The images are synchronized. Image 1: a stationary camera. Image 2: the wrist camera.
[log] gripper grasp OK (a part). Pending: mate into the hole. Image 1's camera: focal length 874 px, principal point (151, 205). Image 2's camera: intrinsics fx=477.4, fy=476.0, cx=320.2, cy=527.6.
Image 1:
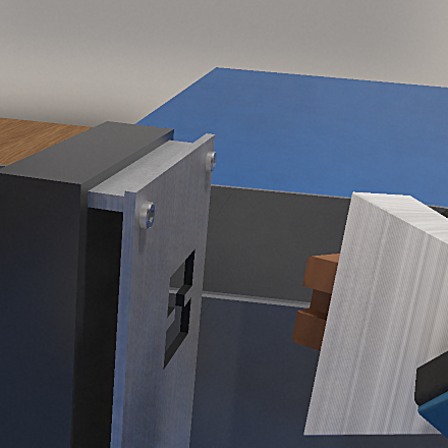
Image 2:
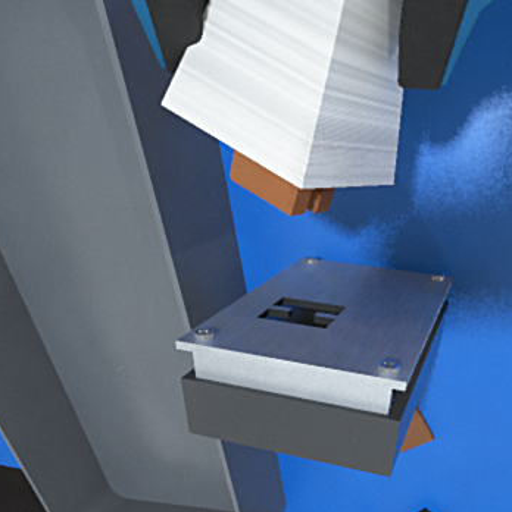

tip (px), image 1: (316, 295)
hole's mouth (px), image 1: (179, 307)
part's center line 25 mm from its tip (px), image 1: (427, 326)
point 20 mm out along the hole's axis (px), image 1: (265, 322)
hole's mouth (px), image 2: (302, 311)
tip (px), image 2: (280, 196)
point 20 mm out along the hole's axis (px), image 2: (304, 238)
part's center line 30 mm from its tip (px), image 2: (319, 42)
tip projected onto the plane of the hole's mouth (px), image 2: (281, 316)
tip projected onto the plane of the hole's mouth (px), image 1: (186, 274)
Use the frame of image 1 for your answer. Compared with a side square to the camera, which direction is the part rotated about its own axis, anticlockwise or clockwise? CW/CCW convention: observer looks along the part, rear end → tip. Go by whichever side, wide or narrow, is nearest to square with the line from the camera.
anticlockwise
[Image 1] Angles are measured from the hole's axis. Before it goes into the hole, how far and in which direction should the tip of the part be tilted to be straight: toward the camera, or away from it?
17° toward the camera
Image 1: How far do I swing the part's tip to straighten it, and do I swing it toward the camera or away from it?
17°, toward the camera
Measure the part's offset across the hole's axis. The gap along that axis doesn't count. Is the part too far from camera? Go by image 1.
Yes
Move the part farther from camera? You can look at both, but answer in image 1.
No
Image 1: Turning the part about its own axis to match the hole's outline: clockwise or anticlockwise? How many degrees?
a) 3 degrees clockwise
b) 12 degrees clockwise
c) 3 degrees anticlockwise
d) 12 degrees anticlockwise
d
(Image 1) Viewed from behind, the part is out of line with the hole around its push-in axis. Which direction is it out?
Clockwise
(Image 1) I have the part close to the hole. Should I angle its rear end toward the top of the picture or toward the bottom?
Top
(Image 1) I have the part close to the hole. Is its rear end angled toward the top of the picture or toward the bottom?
Bottom
